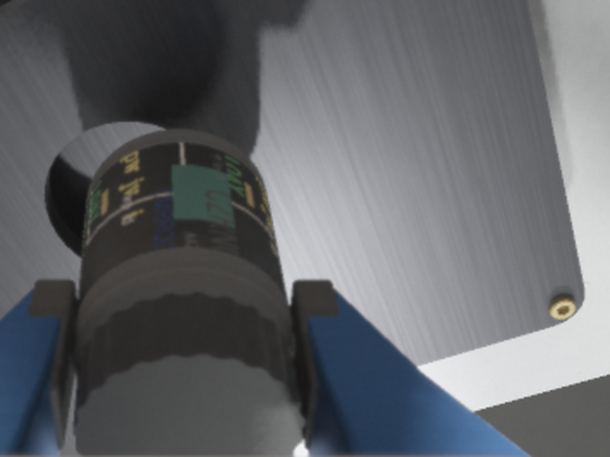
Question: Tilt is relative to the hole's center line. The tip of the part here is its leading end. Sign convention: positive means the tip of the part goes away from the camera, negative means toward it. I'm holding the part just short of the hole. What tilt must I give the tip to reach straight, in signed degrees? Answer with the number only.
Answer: 3
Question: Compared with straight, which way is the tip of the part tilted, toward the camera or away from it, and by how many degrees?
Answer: Toward the camera, 3°
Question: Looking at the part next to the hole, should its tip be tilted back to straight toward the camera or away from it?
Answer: Its tip should be tilted back away from the camera.
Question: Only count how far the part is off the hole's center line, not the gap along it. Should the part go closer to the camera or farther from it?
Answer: Farther
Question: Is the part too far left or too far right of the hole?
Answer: right
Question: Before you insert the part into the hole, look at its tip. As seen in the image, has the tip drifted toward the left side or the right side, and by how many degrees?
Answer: The left side, 5 degrees
